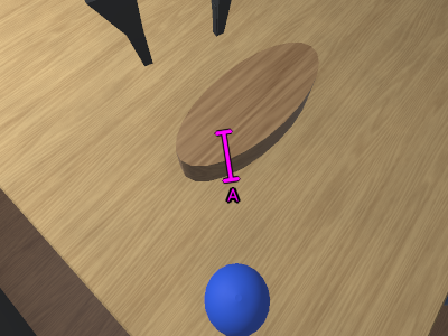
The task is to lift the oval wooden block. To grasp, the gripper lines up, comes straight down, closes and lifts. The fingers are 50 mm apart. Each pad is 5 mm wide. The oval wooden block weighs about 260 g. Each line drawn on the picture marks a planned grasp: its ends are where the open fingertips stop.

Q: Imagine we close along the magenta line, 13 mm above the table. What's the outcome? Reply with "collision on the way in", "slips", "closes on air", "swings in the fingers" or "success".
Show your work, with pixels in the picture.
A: Open fingertips: (223, 132) and (231, 179)
Way in: a finger hits the oval wooden block at (226, 118).
Answer: collision on the way in
